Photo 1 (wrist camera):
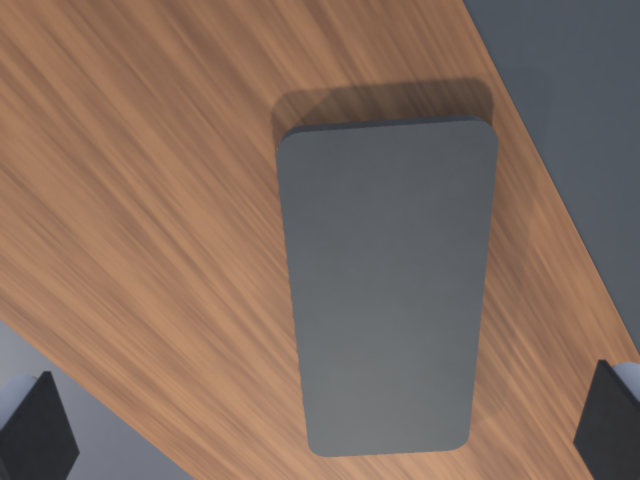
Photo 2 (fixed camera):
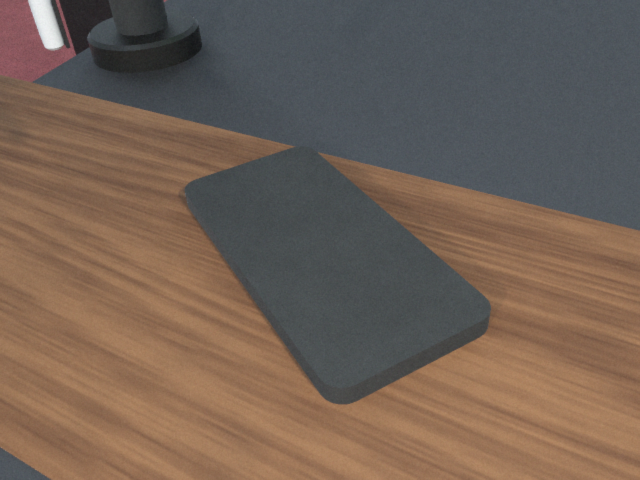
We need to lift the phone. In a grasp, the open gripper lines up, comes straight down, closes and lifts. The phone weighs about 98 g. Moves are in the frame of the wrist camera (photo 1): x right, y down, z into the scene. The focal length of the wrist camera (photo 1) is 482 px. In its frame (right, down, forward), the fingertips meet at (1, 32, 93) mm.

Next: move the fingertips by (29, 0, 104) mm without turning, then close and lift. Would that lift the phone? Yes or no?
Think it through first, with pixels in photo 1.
Open fingertips: (272, 320) and (516, 315)
Their height above the table: 12 mm
Way in: clear.
Between the pads: nothing. They close 3 mm short of it.
Answer: No

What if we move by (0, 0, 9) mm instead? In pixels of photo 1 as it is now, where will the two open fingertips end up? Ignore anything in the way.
(88, 398) and (561, 388)

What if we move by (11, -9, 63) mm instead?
(201, 315) and (510, 308)

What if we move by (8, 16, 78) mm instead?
(203, 380) and (485, 374)

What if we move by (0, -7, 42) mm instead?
(145, 333) and (502, 326)
